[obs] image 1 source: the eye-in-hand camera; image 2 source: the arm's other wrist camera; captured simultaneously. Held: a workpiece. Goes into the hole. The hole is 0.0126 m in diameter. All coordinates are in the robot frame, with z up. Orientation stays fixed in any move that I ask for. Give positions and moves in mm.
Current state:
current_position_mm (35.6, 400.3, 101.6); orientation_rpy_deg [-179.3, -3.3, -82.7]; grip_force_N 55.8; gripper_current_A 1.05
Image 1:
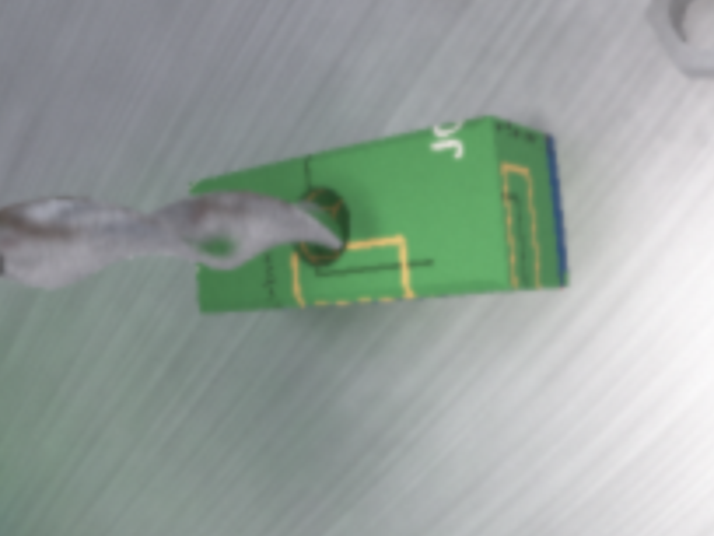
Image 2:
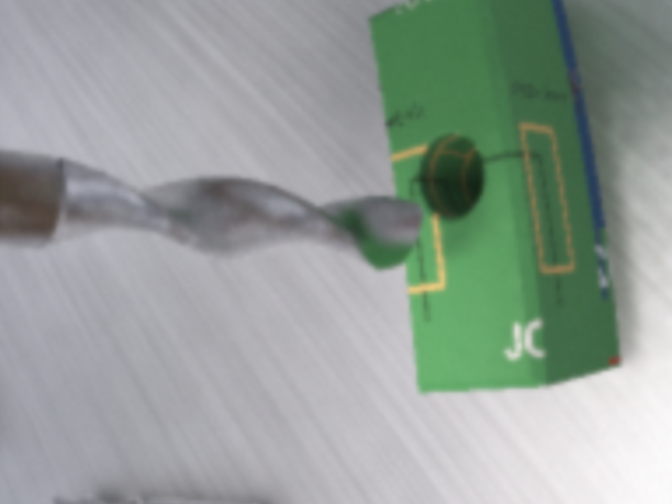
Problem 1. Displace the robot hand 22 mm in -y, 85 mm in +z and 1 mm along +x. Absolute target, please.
(36.6, 378.3, 186.6)
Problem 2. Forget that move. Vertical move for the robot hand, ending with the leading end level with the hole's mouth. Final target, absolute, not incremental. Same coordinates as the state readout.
(35.6, 400.3, 91.0)
